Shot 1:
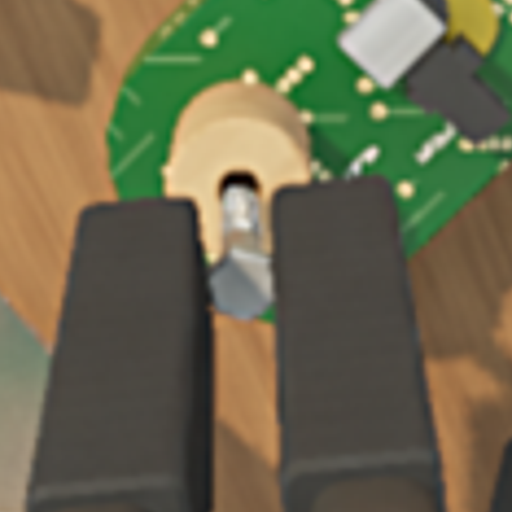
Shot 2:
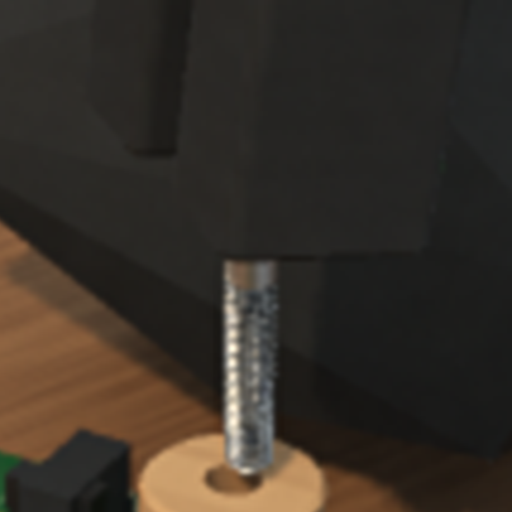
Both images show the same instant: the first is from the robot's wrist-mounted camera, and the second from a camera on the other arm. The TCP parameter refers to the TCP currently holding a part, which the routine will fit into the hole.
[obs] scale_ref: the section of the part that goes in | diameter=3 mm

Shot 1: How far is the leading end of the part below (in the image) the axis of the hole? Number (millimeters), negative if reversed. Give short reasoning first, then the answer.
Tip at [239, 205], hole at [239, 190]
Gap along the axis ≈ 1.1 mm
Pushed straight in, it lands at [239, 202]
Its miss has a component of 11.8 px down in the image
Scale that way ≈ 12.24 px/mm
Offset = 11.8 / 12.24 = 1.0 mm
Answer: 1.0
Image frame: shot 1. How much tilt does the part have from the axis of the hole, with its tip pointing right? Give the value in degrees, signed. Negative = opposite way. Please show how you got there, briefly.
Tip at [239, 205]
20 mm back along its center line: [242, 276]
If it were straight, that would be at [235, 275]
The difference has a component of 6.6 px right
At about 14.25 px/mm, that's 6.6 / 14.25 = 0.5 mm
Its tail end leans asin(0.5 / 20) = 1° that way, so its tip points left
Answer: -1
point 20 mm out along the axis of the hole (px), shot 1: [235, 258]
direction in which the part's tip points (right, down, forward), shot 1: [-0.01, -0.23, 0.97]
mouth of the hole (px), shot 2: [233, 479]
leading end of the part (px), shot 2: [248, 460]
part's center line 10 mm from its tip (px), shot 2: [250, 311]
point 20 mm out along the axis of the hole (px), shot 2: [237, 175]
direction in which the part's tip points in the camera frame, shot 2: [-0.06, 0.79, 0.61]
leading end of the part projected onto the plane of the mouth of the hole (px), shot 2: [248, 476]
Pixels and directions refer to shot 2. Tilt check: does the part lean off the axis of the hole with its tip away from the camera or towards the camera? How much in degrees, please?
towards, 1°
